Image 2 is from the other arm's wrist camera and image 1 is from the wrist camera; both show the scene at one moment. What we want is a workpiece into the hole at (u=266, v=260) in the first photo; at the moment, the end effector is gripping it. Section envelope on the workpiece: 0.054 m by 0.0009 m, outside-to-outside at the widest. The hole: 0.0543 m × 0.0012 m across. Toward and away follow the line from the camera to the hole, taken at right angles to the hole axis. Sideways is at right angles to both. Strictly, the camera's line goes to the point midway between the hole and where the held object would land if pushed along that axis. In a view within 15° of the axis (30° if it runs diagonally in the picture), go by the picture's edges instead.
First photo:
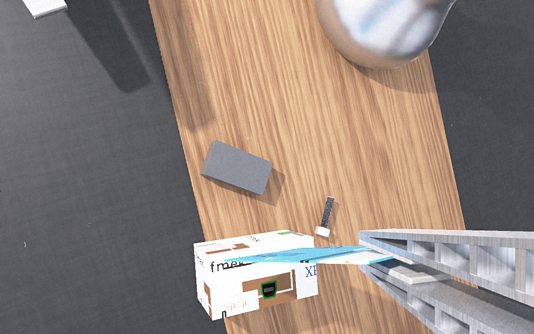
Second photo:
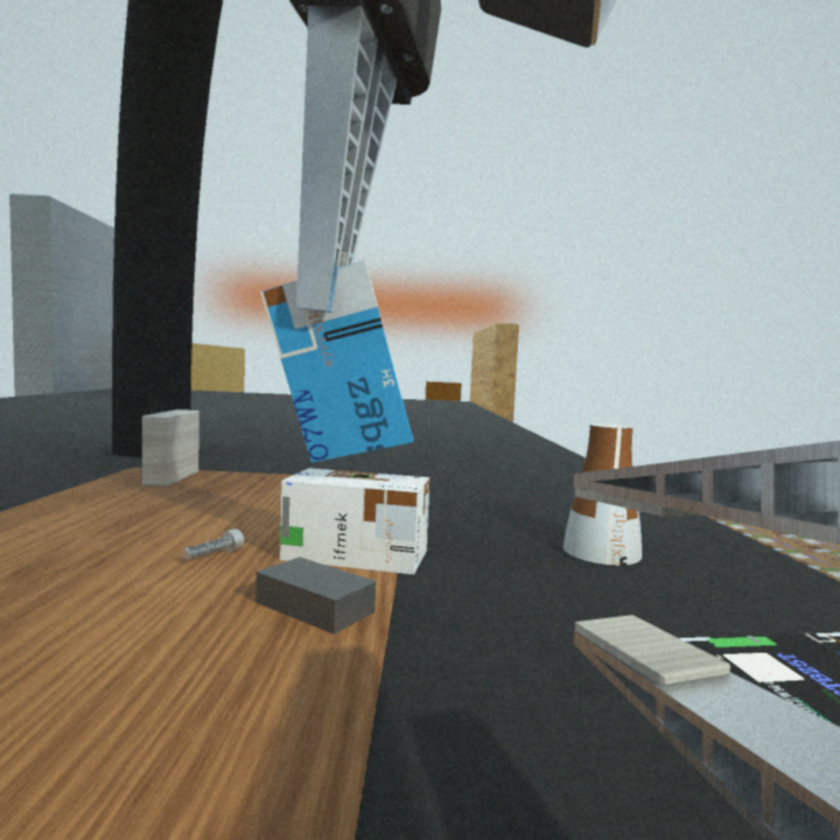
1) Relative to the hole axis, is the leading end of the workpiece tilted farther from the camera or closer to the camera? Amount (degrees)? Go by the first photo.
9° closer
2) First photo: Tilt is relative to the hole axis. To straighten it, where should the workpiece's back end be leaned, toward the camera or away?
It should be leaned toward the camera.
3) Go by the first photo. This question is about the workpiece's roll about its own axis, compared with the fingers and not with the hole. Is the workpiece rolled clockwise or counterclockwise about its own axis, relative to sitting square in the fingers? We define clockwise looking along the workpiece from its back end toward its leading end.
clockwise
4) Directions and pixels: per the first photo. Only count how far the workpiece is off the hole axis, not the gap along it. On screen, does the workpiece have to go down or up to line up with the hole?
Down
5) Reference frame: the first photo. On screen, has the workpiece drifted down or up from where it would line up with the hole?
Up
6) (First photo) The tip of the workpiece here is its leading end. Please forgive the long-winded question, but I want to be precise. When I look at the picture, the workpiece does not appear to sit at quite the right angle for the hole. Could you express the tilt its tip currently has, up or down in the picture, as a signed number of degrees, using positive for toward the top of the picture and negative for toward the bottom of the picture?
-15°
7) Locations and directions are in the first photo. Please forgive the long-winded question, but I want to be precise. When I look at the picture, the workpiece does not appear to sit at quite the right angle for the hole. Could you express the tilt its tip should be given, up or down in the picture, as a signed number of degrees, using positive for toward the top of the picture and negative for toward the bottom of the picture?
+15°
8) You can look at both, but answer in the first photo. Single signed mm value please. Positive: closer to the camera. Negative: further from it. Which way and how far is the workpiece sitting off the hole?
10.2
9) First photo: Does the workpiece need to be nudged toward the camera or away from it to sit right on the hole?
Away from it
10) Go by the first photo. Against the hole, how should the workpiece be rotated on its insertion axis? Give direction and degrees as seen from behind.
Anticlockwise 4°
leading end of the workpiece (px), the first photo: [266, 253]
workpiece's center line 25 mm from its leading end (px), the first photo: [297, 253]
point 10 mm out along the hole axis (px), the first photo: [273, 264]
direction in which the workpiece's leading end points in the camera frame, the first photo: [-0.61, 0.21, 0.76]
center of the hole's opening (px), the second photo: [351, 482]
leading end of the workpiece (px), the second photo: [361, 452]
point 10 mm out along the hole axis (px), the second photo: [352, 462]
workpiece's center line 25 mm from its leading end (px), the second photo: [347, 403]
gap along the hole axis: 17.0 mm
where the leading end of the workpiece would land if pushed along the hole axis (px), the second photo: [360, 486]
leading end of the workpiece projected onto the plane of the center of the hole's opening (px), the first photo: [255, 248]
